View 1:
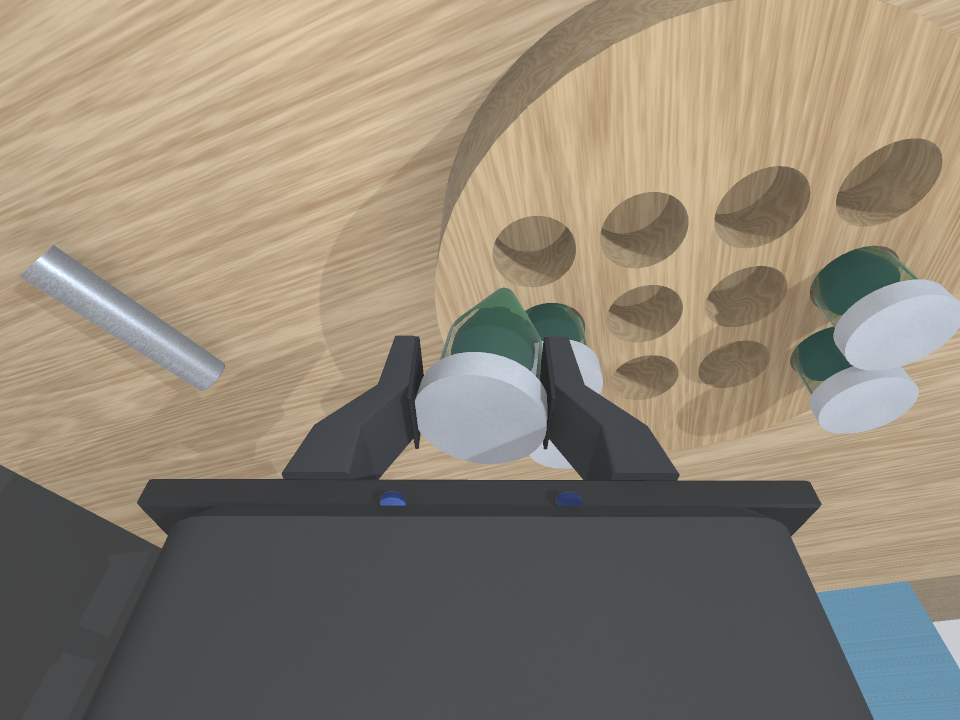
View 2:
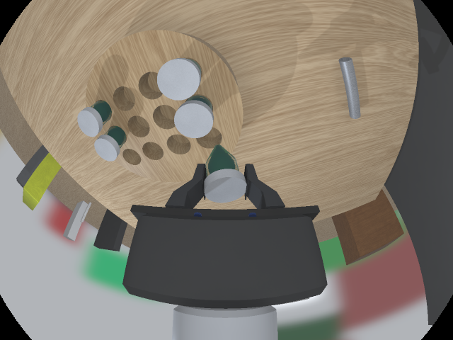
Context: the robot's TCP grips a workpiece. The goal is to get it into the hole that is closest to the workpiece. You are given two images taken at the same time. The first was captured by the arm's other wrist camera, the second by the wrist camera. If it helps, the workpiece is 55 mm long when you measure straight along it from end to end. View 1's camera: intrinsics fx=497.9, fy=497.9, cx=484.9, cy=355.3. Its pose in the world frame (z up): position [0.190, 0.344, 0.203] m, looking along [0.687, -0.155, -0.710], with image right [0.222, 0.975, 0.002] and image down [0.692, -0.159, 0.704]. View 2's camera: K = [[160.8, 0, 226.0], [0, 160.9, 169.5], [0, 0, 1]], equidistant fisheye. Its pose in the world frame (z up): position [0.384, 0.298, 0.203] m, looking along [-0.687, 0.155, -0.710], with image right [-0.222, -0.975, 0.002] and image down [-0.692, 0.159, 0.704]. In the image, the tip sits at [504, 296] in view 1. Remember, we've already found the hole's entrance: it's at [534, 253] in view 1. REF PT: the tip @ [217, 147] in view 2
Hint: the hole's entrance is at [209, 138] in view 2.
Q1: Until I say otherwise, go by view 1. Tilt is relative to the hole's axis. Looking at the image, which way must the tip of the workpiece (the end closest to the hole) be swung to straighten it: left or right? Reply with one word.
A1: left

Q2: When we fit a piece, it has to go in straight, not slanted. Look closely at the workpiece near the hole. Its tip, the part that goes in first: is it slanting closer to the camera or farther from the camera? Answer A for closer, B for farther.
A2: B

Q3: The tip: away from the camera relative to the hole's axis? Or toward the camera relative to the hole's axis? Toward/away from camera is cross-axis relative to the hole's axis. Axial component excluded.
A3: Away

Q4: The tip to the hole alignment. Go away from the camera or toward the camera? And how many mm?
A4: Toward, 2 mm
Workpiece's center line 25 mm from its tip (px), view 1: [494, 345]
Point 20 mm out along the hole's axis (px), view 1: [538, 287]
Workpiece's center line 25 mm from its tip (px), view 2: [221, 164]
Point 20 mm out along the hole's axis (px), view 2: [207, 148]
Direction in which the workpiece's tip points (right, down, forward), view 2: [-0.15, -0.72, 0.67]
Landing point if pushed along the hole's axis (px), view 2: [218, 135]
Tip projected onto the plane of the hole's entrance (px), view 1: [502, 260]
